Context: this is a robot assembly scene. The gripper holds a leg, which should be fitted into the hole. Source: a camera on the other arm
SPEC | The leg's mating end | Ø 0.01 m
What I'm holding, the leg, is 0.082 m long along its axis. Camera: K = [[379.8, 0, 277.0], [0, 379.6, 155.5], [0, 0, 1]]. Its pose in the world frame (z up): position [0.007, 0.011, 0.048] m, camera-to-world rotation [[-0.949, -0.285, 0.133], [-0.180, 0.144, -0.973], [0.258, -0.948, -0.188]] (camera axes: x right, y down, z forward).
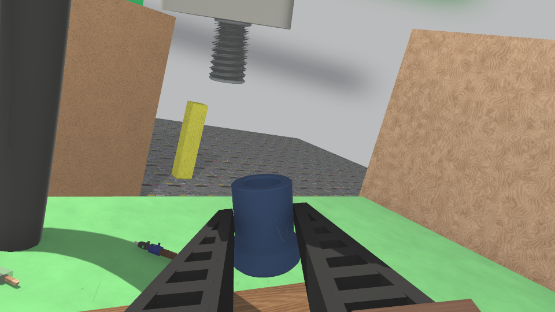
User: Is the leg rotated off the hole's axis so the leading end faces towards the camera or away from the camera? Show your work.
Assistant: If it were straight, the leg would be seen about 90° from end-on
It's seen about 82° from end-on
Its tail end leans 90 - 82 = 8° towards the camera, so its leading end points away from the camera
Answer: Away

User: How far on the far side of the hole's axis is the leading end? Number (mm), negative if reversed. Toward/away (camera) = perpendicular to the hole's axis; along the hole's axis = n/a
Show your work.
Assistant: Leading end at (226, 80), hole at (261, 181)
Gap along the axis ≈ 28.3 mm
Pushed straight in, it lands at (234, 181)
Its miss has a component of 1.8 px away from the camera
Scale that way ≈ 0.94 px/mm
Offset = 1.8 / 0.94 = 1.9 mm
Answer: +1.9

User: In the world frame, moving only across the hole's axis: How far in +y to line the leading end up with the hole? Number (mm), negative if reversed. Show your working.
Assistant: Move right ≈ 7.7 mm, along [-0.91, -0.27, 0.30]
Move away from the camera ≈ -1.9 mm, along [0.28, -0.96, -0.01]
y: 7.7 × -0.27 + -1.9 × -0.96 = -0.3 mm
Answer: -0.3

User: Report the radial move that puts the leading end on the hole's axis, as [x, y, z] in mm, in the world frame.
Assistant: [-7.6, -0.3, 2.4]

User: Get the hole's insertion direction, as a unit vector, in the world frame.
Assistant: [-0.29, -0.07, -0.95]

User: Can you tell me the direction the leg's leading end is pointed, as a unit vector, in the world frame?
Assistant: [-0.09, -0.14, -0.99]

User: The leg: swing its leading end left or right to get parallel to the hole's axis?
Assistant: Right

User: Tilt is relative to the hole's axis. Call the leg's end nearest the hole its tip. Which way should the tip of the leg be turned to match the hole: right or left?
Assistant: Right

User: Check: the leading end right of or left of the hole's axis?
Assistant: Left

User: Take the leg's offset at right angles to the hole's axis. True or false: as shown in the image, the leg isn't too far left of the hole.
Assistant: False

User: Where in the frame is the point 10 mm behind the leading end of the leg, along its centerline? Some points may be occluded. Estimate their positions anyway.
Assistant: (230, 42)

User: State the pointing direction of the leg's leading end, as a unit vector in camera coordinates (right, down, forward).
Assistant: [-0.14, 0.94, 0.31]
